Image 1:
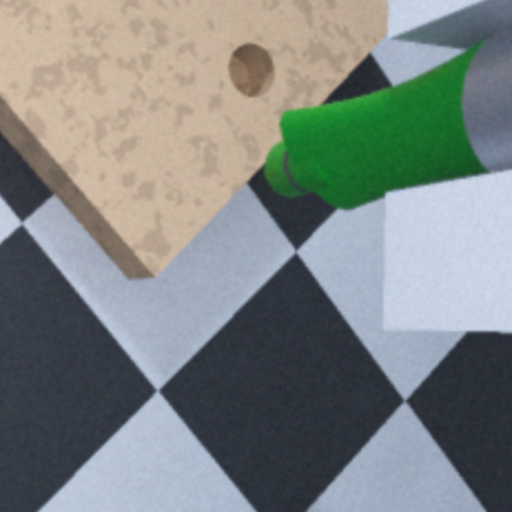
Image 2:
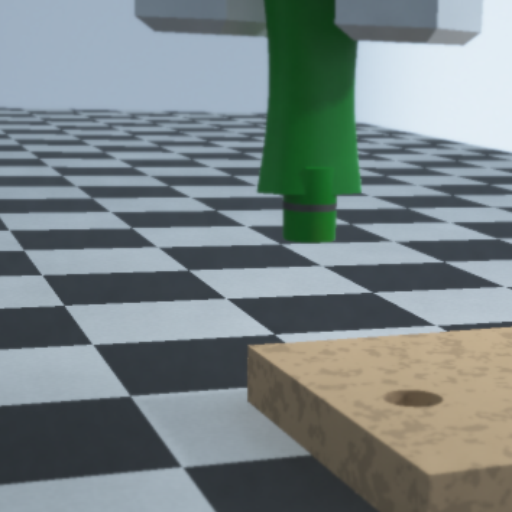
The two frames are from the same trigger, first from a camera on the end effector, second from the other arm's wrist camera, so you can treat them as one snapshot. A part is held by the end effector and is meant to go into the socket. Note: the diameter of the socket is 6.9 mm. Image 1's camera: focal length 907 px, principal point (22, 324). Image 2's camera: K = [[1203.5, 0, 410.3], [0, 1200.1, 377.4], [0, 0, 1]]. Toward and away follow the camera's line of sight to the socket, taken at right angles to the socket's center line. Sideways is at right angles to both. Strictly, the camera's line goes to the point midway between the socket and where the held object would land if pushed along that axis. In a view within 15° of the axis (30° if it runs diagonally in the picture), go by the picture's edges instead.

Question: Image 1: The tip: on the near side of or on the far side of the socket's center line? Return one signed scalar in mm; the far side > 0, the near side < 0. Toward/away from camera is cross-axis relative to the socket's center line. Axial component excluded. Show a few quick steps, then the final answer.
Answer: Image 1: tip at (287, 168), socket at (252, 70)
Image 2: tip at (309, 239), socket at (412, 398)
Let g be the gap along the axis, d the offset away from image 1's camera, and s the offset downward in image 1
s ≈ 12.3 mm
In image 1 it looks -0.3 mm out along the axis: 0.59 g + 0.8 d - 0.07 s = -0.3
In image 2 it looks 18.1 mm out along the axis: 0.96 g - 0.28 d - 0.02 s = 18.1
Solving: g = 15.9 mm, d = -11.0 mm
=> -11.0
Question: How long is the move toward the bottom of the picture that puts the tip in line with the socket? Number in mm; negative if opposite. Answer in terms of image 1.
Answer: -12.3
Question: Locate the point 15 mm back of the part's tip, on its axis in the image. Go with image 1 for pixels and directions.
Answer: (385, 144)
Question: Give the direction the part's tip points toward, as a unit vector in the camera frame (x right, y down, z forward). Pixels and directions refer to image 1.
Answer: [-0.33, -0.01, 0.94]
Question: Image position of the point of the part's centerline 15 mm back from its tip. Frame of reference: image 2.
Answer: (311, 108)
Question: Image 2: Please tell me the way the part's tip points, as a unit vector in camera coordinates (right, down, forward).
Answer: [-0.04, 0.96, 0.26]
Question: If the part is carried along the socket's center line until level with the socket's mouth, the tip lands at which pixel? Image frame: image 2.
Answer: (306, 369)
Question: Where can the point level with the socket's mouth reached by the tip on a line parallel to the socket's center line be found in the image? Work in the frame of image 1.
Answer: (210, 188)
